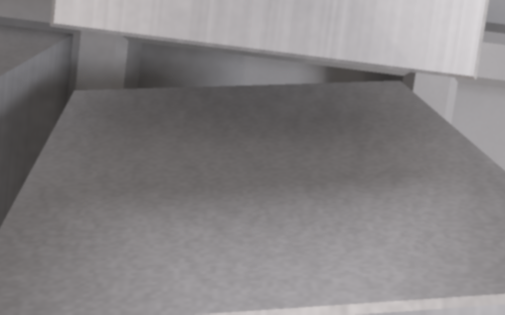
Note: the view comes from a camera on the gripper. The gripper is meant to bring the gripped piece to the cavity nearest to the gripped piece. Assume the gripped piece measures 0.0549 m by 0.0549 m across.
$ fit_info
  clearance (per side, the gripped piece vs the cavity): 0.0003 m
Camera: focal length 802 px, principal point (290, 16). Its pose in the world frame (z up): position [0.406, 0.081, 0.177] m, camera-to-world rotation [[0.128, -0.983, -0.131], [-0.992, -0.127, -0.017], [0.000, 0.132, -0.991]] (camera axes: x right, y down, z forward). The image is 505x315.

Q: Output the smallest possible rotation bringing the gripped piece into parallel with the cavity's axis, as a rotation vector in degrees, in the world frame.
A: [-8, 0, 0]
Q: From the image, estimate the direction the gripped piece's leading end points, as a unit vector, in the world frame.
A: [0.00, 0.13, -0.99]
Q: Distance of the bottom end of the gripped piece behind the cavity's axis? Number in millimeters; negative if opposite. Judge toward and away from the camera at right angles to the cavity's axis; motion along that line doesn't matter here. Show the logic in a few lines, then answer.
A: Leading end at (242, 238), cavity at (249, 194)
Gap along the axis ≈ 22.5 mm
Pushed straight in, it lands at (249, 193)
Its miss has a component of 1.1 px toward the viewer
Scale that way ≈ 4.76 px/mm
Offset = 1.1 / 4.76 = 0.2 mm
=> -0.2
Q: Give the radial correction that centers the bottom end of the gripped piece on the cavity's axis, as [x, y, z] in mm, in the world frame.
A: [-0.2, 0.0, 0.0]
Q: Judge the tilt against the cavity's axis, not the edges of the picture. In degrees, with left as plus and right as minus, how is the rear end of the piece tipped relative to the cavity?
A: -8°
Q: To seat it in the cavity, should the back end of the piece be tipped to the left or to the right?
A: left
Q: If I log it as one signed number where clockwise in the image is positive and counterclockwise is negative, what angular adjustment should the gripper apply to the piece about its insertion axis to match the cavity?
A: 7°
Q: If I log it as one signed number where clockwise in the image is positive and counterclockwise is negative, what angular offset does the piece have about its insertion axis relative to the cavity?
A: -7°
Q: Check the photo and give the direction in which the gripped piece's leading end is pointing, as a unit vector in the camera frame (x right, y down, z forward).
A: [-0.13, -0.15, 0.98]
